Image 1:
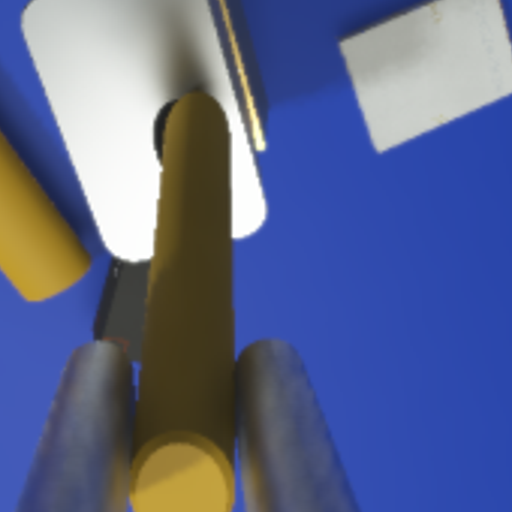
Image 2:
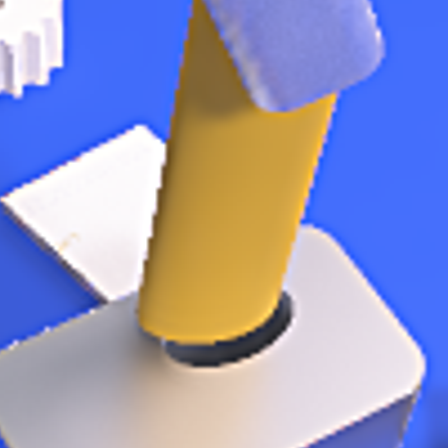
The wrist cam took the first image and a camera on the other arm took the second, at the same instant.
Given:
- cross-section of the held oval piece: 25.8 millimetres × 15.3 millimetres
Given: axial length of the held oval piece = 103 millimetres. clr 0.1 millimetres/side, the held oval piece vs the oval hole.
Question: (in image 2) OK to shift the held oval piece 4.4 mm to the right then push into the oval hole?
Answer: No. Tilt the held oval piece's rear end 2° away from the viewer, pivoting on its tip. Twist it 15° anticlockwise, as seen from its rear end. Then make that move, and push it straight in.
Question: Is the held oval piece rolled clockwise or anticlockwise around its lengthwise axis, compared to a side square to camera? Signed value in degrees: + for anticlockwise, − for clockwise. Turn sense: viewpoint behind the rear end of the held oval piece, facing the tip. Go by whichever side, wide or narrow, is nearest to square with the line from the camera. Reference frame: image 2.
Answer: 28
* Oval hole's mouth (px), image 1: (187,148)
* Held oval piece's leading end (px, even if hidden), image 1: (198,139)
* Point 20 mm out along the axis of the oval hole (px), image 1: (189,193)
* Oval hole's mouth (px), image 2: (228,323)
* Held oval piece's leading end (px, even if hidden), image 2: (206,307)
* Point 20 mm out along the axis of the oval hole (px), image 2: (241,256)
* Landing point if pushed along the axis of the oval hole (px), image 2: (204,317)
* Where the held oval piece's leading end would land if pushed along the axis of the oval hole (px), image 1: (197,133)
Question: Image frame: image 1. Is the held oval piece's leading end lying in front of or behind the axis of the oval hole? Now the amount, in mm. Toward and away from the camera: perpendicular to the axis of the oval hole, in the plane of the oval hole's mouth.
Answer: 3.7 mm in front
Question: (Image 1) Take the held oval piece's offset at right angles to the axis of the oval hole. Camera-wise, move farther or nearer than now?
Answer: Farther
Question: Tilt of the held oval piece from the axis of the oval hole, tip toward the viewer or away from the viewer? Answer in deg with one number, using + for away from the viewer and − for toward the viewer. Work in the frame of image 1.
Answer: -1
